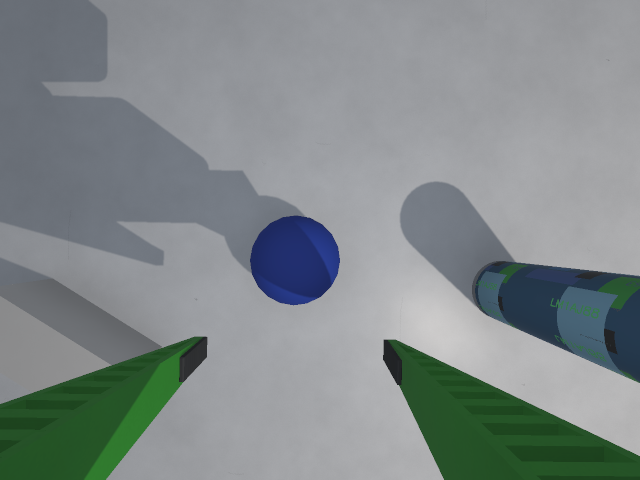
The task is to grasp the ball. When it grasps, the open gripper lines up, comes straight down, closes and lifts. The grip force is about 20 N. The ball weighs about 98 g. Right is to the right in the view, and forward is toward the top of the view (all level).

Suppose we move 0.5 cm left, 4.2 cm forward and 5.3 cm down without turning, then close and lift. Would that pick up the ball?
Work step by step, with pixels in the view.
Open fingertips: (230, 259) and (357, 262)
Their height above the table: 4.2 cm
Way in: clear.
The fingers overlap it by 2.6 cm from their tips.
Width at the pads: 6.5 cm
Once gripped, the pads press on it about 10° from head-on.
Weight: about 98 g
Center of mass: (295, 259), 0.0 cm horizontally from the middle of where it's gripped
The pads can hold that.
Answer: Yes.

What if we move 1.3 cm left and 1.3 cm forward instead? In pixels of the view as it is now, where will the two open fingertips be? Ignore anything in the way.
(182, 323) and (358, 326)

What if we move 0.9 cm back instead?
(207, 362) and (383, 365)

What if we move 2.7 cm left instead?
(156, 347) and (332, 349)

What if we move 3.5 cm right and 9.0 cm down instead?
(290, 304) and (395, 306)

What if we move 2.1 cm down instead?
(222, 332) and (374, 335)

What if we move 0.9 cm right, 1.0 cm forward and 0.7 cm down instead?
(227, 324) and (395, 327)

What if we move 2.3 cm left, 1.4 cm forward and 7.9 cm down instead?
(219, 290) and (331, 292)

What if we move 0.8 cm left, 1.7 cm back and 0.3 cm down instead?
(194, 377) and (366, 379)
